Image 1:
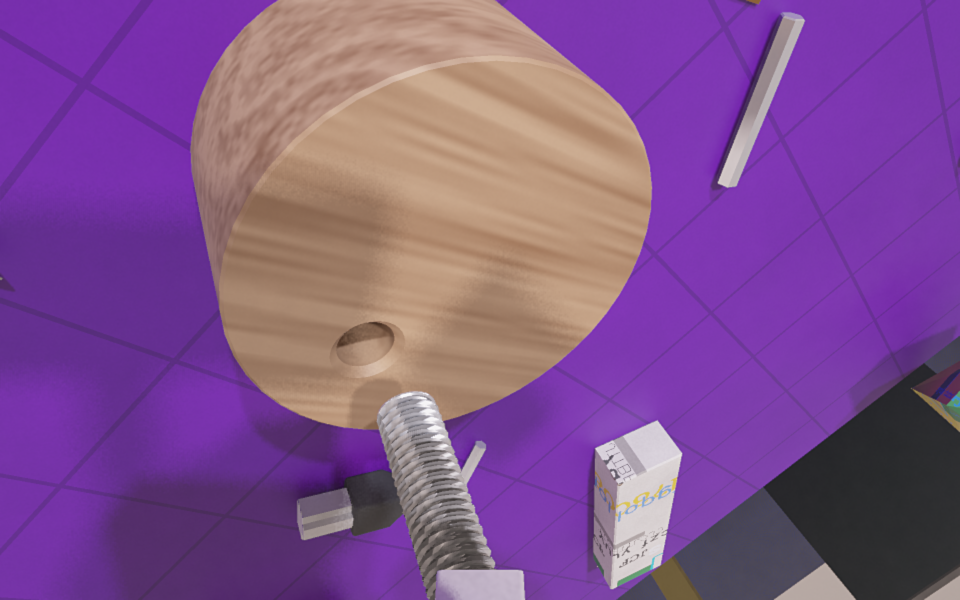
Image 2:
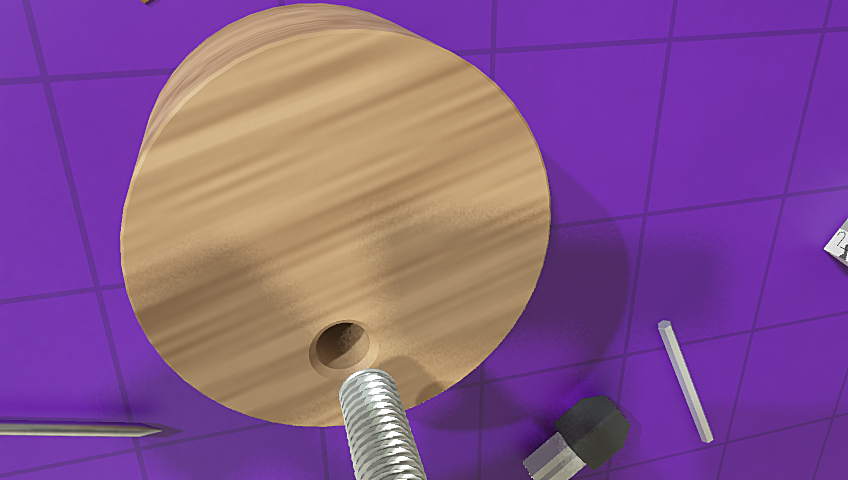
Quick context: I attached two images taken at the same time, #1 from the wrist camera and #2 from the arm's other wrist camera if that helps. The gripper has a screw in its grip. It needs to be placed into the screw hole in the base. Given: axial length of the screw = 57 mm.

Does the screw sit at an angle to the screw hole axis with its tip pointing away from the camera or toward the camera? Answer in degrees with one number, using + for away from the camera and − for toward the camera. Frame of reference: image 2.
-2.8
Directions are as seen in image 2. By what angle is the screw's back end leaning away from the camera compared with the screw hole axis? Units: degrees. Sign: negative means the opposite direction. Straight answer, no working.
2.8
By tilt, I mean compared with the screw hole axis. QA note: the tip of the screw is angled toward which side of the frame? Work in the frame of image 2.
Right
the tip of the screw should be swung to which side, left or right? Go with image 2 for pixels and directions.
left
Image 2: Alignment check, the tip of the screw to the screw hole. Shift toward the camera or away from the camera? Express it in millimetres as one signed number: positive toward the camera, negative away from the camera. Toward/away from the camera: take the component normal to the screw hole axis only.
-1.2
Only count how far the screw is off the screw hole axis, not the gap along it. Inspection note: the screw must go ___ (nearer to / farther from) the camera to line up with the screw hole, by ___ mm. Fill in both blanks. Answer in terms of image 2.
Farther from, 1.2 mm
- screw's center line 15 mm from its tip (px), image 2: (384, 454)
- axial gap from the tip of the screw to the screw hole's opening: 14.9 mm
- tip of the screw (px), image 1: (406, 410)
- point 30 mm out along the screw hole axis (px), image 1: (426, 492)
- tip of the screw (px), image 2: (367, 389)
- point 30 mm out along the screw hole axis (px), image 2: (380, 459)
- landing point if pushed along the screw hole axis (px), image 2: (350, 342)
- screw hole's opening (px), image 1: (368, 350)
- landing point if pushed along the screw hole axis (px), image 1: (379, 347)
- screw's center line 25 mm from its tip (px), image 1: (452, 552)
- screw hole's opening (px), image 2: (344, 350)
